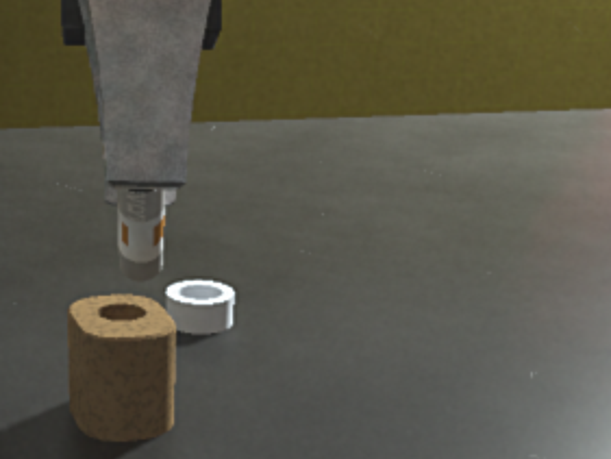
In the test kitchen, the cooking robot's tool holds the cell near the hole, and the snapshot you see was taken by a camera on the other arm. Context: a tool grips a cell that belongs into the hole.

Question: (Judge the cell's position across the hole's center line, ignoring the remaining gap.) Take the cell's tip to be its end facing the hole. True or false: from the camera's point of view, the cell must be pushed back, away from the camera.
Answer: True

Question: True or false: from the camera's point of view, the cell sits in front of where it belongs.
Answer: True

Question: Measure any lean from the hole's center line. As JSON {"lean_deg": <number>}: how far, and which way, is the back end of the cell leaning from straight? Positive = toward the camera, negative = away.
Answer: {"lean_deg": 34.8}

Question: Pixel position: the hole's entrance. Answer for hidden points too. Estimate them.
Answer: (121, 312)

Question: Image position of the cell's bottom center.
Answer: (140, 264)

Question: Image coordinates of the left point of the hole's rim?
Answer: (96, 312)

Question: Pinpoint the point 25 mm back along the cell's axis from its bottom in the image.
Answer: (141, 196)

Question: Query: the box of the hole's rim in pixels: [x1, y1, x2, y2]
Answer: [96, 303, 146, 321]

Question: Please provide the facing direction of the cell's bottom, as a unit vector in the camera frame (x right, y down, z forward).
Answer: [-0.03, 0.48, 0.88]

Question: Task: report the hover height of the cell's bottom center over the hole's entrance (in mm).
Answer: 14.1 mm

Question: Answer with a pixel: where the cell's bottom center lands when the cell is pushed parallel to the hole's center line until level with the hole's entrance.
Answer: (140, 319)

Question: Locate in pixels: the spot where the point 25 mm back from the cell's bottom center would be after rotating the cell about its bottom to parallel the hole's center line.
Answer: (141, 161)
